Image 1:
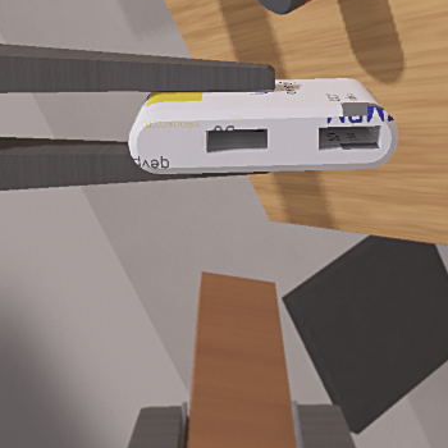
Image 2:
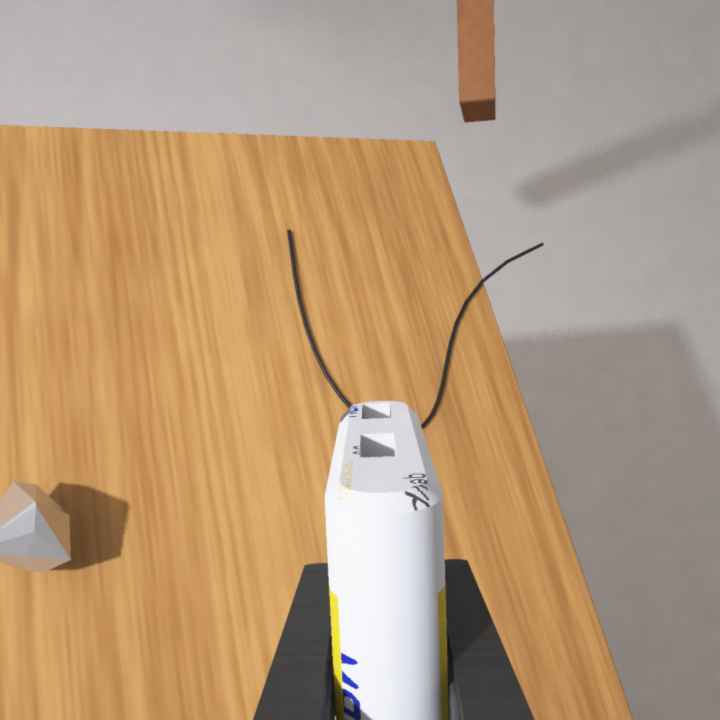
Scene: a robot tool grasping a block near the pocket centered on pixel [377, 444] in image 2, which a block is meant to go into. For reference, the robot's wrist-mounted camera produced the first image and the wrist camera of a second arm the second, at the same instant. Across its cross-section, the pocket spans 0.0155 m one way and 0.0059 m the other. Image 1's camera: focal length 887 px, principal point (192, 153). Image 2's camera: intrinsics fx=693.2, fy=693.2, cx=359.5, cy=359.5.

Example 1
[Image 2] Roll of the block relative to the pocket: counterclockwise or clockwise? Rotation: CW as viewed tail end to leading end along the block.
Clockwise
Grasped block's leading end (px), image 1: (236, 288)
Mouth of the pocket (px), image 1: (236, 141)
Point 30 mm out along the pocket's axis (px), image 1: (238, 172)
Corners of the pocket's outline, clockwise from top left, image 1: (205, 130), (267, 128), (267, 151), (206, 153)
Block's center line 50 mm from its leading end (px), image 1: (240, 424)
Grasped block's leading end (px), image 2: (478, 112)
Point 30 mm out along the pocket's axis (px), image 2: (370, 263)
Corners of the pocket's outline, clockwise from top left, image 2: (360, 434), (393, 433), (397, 456), (359, 457)
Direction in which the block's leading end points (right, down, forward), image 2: [0.04, 0.99, 0.13]
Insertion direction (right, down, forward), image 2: [0.04, 0.99, 0.13]
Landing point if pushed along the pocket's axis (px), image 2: (484, 442)
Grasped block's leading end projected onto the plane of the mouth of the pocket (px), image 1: (234, 208)
